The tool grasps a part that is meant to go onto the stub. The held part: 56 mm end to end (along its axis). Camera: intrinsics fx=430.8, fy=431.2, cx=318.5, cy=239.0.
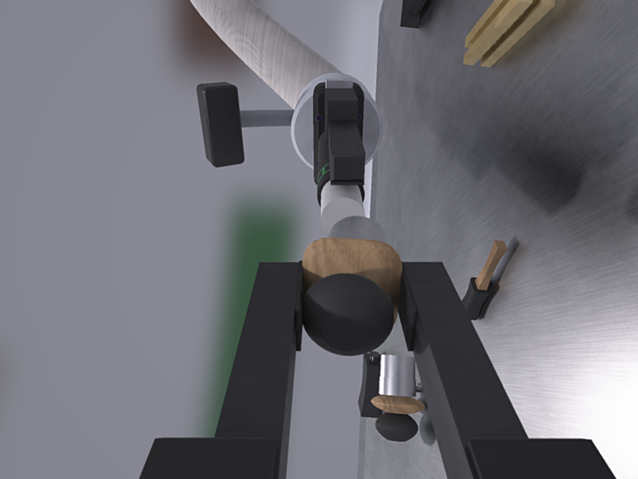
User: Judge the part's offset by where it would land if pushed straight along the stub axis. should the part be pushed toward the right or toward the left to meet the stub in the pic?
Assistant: toward the left
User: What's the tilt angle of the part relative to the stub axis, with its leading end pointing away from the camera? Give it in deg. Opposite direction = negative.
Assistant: 0
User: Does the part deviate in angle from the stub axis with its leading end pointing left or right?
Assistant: right
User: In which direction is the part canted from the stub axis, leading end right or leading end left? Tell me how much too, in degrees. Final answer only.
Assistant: 8 degrees right
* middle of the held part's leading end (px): (357,243)
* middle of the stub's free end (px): (343,218)
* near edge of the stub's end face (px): (340,198)
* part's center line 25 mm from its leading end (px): (352,276)
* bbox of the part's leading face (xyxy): [327, 215, 388, 268]
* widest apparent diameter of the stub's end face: 44 px
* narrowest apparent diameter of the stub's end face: 40 px
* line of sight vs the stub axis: 25 degrees
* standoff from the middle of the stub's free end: 22.4 mm
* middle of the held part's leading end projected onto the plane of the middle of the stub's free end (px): (353,220)
